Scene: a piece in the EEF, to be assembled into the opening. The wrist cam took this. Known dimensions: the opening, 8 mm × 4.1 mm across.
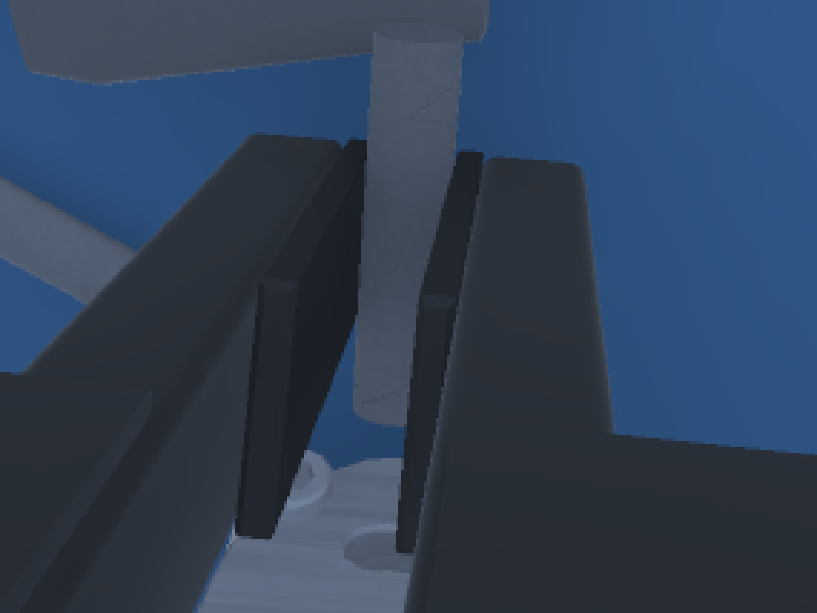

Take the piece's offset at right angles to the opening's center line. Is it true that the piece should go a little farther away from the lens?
No
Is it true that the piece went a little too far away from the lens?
Yes
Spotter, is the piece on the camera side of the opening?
No
